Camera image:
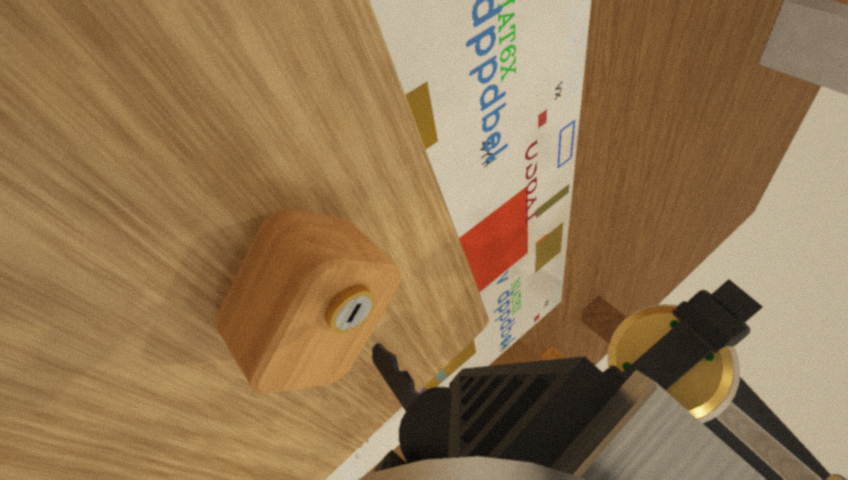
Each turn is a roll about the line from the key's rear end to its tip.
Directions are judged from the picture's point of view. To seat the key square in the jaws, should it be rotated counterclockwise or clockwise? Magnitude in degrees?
17 deg clockwise
